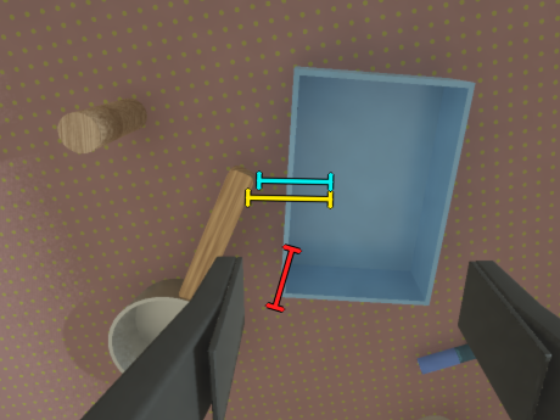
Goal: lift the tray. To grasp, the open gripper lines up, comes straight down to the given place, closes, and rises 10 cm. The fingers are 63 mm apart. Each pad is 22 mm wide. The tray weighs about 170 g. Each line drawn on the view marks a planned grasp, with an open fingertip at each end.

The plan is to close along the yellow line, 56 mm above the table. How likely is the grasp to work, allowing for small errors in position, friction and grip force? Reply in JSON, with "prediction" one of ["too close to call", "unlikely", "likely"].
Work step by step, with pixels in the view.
Open fingertips: (247, 197) and (330, 199)
Way in: clear.
Between the pads: nothing. They close 3 mm short of it.
Answer: {"prediction": "unlikely"}
